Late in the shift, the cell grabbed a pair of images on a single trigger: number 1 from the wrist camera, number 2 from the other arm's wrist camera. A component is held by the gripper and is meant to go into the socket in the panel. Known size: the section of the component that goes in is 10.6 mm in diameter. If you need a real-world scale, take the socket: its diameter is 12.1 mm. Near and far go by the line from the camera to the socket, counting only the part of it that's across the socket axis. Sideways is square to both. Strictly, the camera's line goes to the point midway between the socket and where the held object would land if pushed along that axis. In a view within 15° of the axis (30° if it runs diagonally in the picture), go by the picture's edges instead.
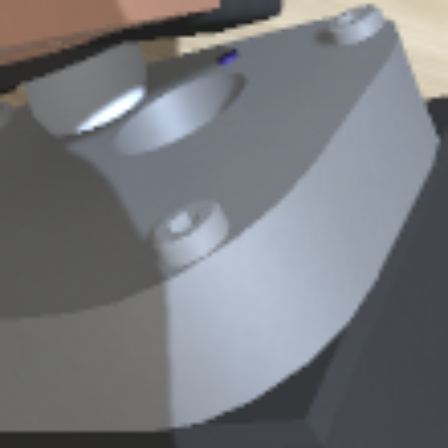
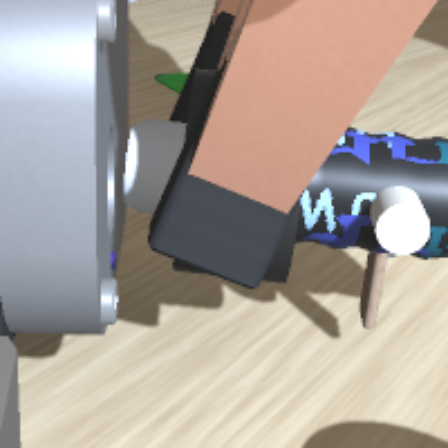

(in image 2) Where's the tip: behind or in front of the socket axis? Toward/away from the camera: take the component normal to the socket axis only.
behind
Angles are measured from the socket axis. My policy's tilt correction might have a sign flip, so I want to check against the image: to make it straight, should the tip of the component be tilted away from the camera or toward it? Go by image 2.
The tip should be tilted toward the camera.
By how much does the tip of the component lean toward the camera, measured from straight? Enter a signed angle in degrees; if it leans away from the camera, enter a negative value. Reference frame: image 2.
-2°
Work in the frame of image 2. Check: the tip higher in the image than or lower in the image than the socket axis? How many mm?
2.0 mm higher
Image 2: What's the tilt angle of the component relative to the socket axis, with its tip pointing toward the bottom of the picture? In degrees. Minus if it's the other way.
-5
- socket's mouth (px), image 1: (178, 111)
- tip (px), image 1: (96, 110)
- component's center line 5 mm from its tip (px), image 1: (77, 52)
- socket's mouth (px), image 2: (111, 182)
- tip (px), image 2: (129, 164)
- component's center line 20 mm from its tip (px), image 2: (304, 183)
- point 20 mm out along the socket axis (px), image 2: (300, 185)
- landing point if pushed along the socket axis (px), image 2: (116, 163)
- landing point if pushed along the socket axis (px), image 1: (104, 126)
